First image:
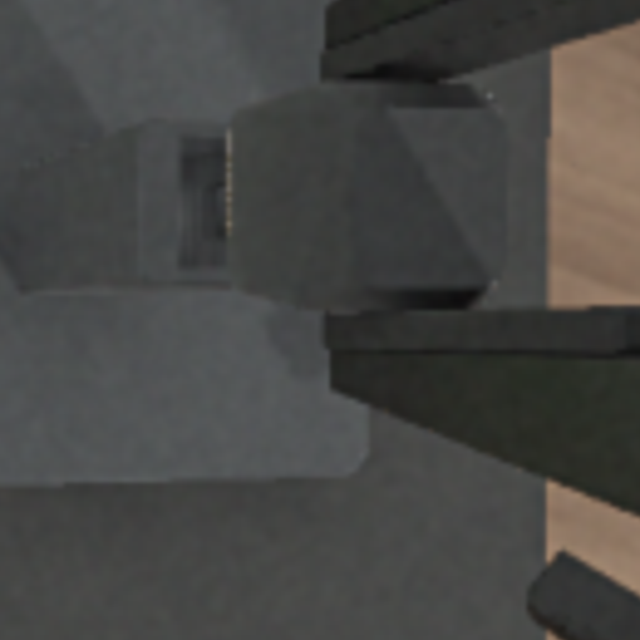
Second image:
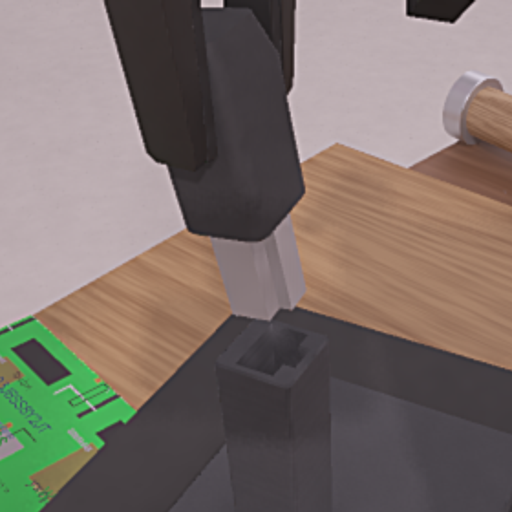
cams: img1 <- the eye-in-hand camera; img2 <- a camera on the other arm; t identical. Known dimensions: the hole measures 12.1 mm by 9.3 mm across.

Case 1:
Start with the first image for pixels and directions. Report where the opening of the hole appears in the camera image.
(214, 203)
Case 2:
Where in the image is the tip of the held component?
(264, 200)
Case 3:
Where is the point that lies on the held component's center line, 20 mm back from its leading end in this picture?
(331, 199)
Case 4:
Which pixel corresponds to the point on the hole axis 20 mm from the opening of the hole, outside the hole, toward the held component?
(299, 185)
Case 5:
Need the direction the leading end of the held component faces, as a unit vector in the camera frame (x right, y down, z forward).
[-0.21, -0.08, 0.97]
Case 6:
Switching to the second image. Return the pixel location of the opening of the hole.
(272, 348)
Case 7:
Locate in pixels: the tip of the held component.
(269, 296)
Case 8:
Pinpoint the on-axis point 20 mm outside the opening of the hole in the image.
(264, 244)
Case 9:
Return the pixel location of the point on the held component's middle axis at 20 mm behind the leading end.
(239, 181)
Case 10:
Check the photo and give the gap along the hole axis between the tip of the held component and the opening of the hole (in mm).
11
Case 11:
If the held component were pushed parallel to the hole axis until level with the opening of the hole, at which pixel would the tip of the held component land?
(273, 351)
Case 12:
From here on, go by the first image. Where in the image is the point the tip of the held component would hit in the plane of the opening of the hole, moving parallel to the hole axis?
(219, 209)
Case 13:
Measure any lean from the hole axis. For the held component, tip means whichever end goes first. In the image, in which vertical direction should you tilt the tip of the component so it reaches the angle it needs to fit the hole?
Down
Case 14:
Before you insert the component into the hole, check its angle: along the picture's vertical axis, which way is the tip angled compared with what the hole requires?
Up
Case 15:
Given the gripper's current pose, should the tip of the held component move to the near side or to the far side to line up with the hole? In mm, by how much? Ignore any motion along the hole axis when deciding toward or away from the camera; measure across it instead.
0 mm
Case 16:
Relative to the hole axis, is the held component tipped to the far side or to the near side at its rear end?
Near side
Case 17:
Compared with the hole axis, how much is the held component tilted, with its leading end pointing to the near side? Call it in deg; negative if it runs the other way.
-8
